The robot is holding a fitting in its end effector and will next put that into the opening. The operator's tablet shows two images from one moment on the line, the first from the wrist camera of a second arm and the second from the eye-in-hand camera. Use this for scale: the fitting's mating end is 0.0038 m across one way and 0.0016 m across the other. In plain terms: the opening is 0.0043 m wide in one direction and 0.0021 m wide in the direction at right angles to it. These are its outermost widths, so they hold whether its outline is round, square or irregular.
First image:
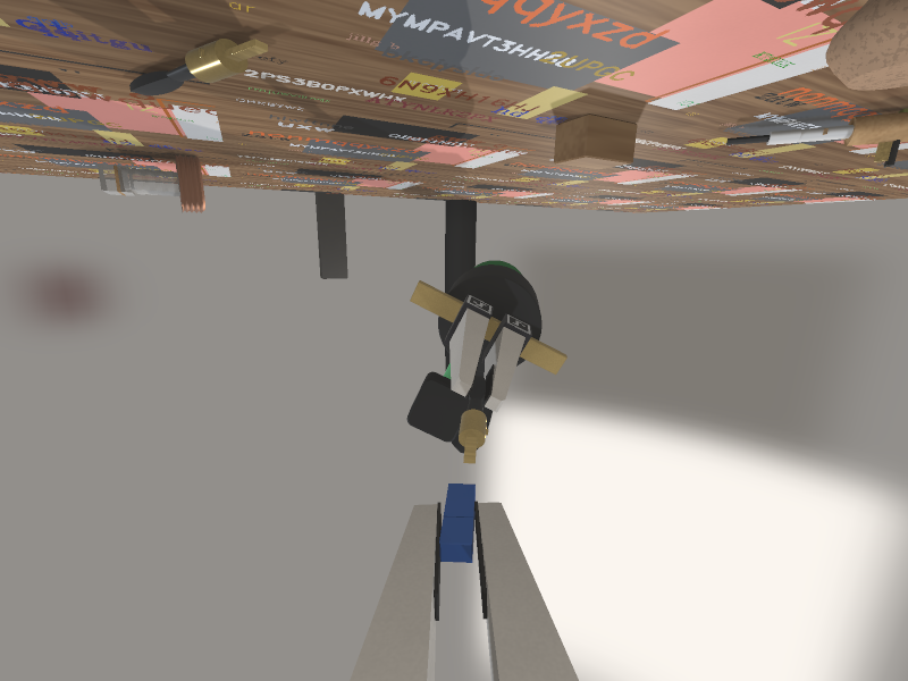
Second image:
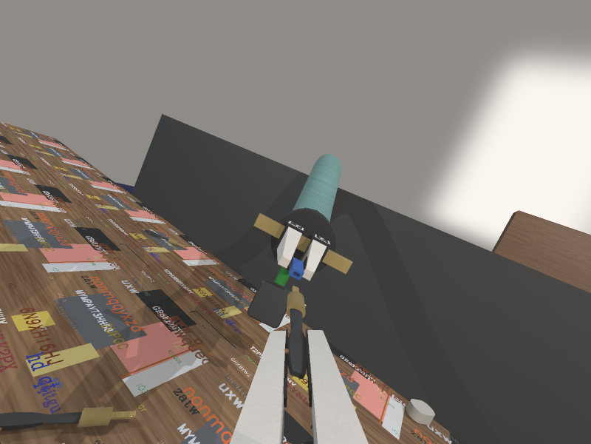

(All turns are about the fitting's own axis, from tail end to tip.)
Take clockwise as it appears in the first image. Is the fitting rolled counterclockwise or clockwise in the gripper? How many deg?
Counterclockwise, 24°
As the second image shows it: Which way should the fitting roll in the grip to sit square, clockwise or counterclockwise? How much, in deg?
Counterclockwise, 24°
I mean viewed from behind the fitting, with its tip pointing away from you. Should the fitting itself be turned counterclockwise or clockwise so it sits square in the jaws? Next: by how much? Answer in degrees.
Counterclockwise, 24°
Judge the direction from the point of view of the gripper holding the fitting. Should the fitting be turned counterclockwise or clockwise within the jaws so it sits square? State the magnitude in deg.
Counterclockwise, 24°
